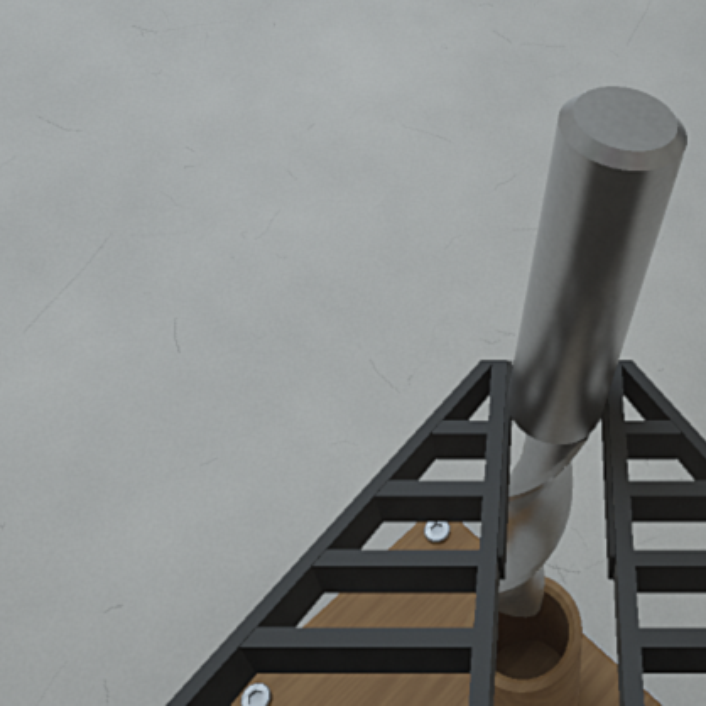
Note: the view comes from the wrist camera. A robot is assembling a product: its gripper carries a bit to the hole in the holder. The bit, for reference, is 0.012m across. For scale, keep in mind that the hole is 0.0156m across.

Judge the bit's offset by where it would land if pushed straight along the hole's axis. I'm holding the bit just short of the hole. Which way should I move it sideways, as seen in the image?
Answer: Right.
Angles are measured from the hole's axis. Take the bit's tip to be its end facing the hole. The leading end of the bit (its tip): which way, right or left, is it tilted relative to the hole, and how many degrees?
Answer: Left, 8°
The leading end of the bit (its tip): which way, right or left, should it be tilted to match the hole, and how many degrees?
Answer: Right, 8°
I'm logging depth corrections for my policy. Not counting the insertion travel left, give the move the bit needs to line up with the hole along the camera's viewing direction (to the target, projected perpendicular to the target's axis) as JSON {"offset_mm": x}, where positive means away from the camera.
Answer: {"offset_mm": -5}
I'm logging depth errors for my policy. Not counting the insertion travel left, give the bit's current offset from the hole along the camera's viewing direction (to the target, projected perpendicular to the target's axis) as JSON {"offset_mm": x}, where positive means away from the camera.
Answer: {"offset_mm": 5}
